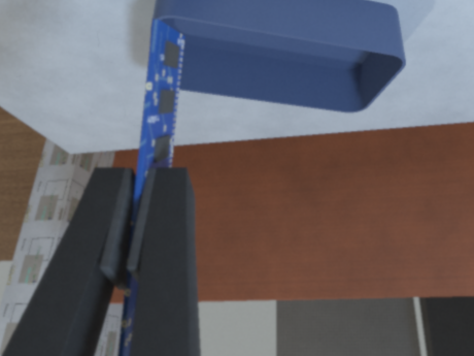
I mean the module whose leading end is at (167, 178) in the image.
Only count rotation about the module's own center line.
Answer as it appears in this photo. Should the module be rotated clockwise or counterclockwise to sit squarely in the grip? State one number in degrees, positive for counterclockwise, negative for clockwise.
6
